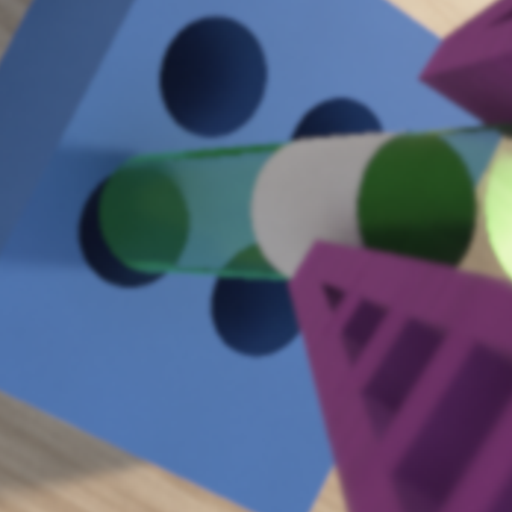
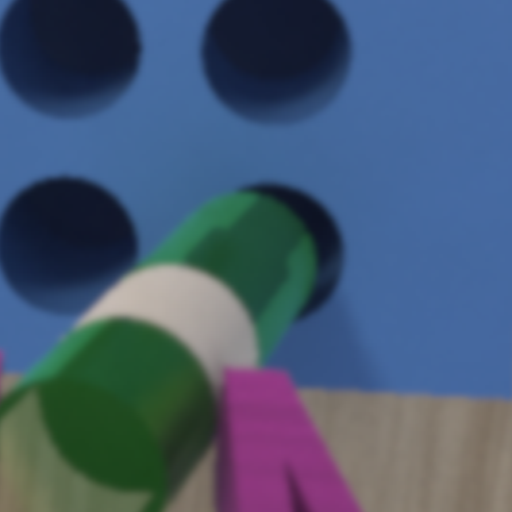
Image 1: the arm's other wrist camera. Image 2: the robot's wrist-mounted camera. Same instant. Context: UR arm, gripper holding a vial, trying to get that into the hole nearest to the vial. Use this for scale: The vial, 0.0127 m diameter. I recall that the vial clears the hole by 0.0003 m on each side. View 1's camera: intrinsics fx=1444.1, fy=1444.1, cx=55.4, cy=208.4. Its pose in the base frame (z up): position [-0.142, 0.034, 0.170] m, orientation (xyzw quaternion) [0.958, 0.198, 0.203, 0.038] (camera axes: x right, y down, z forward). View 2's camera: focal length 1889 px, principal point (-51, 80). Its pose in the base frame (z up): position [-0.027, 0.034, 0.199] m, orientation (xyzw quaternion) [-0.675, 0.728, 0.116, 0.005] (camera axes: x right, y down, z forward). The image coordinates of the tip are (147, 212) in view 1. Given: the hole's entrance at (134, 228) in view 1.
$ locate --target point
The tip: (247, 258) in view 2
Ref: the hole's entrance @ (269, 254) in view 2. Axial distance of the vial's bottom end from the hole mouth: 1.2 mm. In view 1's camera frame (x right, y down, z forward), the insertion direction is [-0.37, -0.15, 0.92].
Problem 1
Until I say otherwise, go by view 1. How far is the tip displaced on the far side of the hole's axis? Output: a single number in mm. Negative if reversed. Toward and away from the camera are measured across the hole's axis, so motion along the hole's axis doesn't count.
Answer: 0

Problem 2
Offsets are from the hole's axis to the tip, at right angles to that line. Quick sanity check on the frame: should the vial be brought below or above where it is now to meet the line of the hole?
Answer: Below

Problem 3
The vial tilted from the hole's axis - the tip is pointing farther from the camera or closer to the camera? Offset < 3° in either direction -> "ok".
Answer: ok

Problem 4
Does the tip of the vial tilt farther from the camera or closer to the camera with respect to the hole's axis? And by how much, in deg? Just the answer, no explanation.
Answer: closer, 1.8°

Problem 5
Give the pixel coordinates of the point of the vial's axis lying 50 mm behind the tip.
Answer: (479, 208)

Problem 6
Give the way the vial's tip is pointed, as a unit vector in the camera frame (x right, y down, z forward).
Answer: [-0.46, 0.01, 0.89]

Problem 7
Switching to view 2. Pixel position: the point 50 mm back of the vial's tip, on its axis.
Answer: (99, 437)

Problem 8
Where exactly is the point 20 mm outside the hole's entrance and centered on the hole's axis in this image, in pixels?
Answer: (270, 317)

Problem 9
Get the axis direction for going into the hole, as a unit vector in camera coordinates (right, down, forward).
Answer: [0.16, -0.16, 0.97]

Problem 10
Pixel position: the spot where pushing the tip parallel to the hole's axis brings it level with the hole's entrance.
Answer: (247, 255)

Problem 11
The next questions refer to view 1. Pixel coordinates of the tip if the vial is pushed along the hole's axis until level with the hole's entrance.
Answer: (142, 211)

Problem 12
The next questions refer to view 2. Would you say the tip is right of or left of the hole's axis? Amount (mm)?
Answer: left, 2 mm

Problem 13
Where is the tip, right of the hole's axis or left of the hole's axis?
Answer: left
